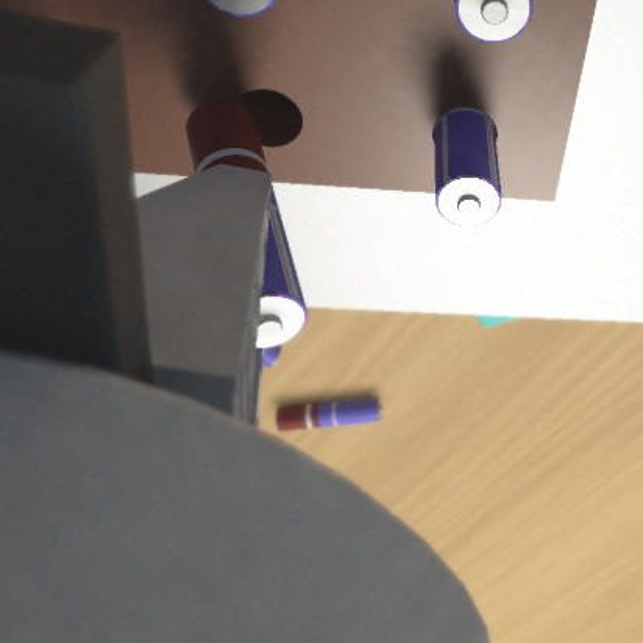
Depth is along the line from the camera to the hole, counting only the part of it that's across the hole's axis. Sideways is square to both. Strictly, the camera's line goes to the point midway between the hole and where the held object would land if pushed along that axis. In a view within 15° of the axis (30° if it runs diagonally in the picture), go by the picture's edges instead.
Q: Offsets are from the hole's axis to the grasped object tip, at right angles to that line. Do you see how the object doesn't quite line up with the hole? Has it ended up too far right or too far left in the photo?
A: It's ended up too far left.
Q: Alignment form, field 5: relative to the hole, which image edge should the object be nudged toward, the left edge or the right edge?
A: Right edge
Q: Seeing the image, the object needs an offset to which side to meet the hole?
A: The right
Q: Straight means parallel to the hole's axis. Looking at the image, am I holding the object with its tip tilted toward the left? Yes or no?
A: Yes
